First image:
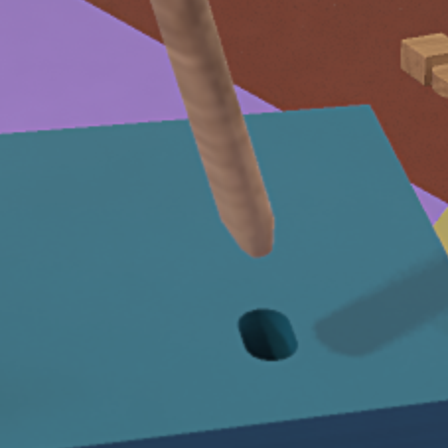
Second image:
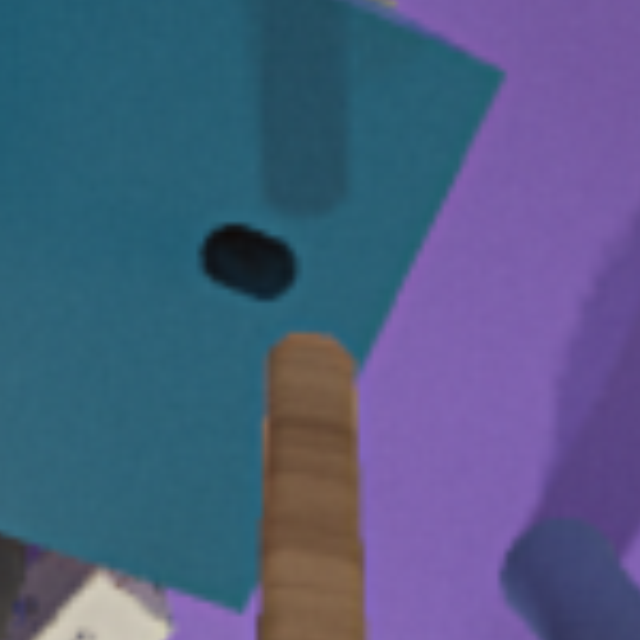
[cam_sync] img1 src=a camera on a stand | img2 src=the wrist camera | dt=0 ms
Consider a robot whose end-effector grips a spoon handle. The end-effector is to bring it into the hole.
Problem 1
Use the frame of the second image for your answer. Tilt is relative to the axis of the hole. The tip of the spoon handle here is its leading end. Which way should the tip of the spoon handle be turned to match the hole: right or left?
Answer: Left
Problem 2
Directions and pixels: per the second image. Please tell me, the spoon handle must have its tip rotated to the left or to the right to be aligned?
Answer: To the left.
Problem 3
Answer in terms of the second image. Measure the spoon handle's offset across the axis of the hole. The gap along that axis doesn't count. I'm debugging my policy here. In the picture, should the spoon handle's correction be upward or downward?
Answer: Upward
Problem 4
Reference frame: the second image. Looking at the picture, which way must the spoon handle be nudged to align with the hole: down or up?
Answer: Up
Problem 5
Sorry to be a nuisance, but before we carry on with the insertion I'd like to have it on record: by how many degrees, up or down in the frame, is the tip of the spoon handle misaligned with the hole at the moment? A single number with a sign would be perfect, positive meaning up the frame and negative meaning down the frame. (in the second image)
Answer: +10°
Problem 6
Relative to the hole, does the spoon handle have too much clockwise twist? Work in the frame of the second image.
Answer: No.
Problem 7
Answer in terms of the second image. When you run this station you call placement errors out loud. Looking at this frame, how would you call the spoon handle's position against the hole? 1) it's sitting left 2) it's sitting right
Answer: 2
